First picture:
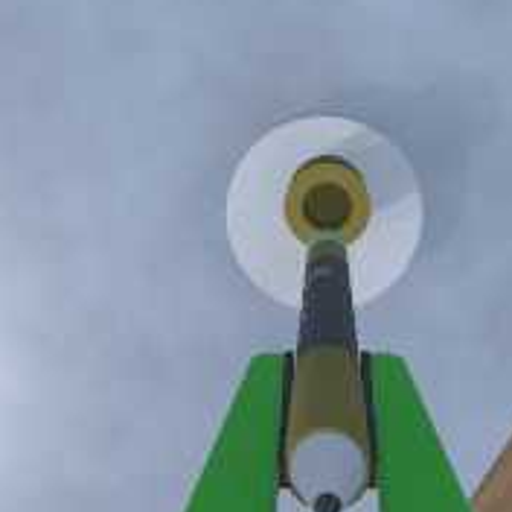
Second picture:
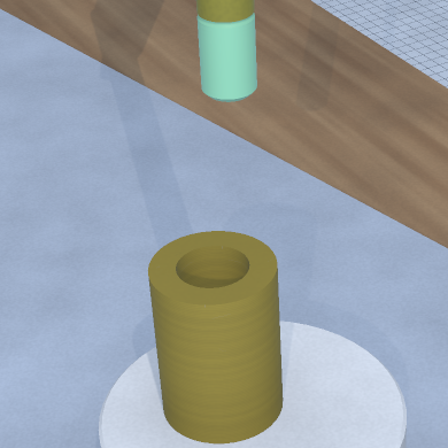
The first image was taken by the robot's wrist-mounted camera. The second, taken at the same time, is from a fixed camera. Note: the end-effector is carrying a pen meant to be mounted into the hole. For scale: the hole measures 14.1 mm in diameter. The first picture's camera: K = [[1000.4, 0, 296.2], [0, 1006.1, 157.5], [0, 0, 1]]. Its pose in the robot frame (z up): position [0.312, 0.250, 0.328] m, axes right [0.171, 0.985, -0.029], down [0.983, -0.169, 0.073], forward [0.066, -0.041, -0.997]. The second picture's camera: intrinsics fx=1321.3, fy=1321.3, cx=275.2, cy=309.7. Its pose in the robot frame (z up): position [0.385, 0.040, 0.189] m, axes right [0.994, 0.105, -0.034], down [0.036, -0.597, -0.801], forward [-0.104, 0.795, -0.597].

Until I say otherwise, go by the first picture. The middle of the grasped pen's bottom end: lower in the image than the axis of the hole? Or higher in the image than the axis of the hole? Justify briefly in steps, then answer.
Leading end at (327, 248), hole at (327, 207)
Gap along the axis ≈ 37.8 mm
Pushed straight in, it lands at (327, 226)
Its miss has a component of 19.6 px down in the image
Scale that way ≈ 3.52 px/mm
Offset = 19.6 / 3.52 = 5.6 mm
Answer: Lower
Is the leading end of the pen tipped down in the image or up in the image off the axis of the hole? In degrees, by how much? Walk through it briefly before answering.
Leading end at (327, 248)
50 mm back along its center line: (327, 293)
If it were straight, that would be at (327, 290)
The difference has a component of 3.0 px down in the image
At about 5.06 px/mm, that's 3.0 / 5.06 = 0.6 mm
Its back end leans asin(0.6 / 50) = 1° that way, so its leading end points up in the image
Answer: Up, 1 degree
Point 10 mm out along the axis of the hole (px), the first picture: (327, 211)
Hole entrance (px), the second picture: (212, 266)
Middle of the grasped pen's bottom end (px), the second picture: (229, 91)
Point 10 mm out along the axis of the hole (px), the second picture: (209, 222)
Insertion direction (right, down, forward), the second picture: [0.03, 0.80, 0.60]
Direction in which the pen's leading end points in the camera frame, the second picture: [0.02, 0.80, 0.60]
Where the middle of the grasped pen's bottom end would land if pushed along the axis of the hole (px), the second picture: (240, 270)
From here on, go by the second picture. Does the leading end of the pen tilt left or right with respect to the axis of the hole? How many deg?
Left, 1 degree
